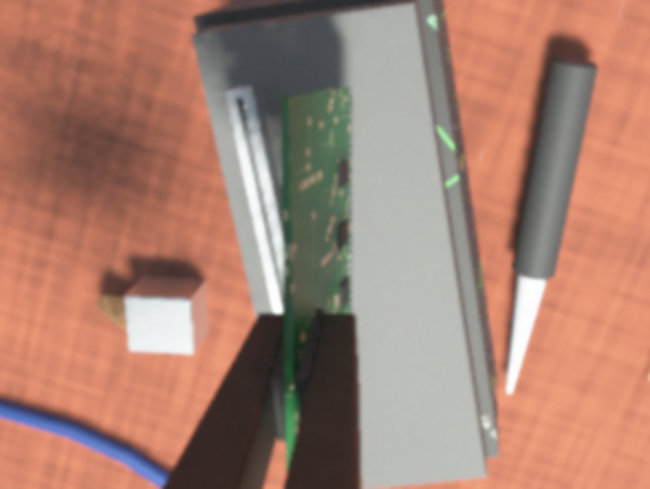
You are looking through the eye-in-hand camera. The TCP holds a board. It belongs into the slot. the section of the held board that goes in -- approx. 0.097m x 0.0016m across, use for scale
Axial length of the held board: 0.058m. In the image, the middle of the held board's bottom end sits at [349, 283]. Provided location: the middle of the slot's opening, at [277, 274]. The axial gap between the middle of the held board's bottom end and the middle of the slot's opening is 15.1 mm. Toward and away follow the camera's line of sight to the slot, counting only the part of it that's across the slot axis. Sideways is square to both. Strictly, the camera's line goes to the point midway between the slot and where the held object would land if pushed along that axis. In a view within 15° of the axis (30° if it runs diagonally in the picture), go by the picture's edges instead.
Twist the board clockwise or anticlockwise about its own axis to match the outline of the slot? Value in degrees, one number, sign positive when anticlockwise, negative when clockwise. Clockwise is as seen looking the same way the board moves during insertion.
+8

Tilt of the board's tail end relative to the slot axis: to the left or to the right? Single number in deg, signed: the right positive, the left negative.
-6

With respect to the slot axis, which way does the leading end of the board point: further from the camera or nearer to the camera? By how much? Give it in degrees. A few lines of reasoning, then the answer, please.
If it were straight, the board would be seen about 26° from end-on
It's seen about 19° from end-on
Its tail end leans 26 - 19 = 7° nearer to the camera, so its leading end points further from the camera
Answer: 7 deg further

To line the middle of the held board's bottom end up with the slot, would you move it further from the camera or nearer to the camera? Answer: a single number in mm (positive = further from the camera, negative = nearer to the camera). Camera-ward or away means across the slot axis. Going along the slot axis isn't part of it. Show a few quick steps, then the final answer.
Leading end at [349, 283], slot at [277, 274]
Gap along the axis ≈ 15.1 mm
Pushed straight in, it lands at [358, 259]
Its miss has a component of 46.9 px nearer to the camera
Scale that way ≈ 3.43 px/mm
Offset = 46.9 / 3.43 = 13.7 mm
Answer: +13.7
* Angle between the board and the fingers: 19 deg
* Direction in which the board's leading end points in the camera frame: [0.06, -0.12, 0.99]
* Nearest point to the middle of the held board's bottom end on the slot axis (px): [263, 299]
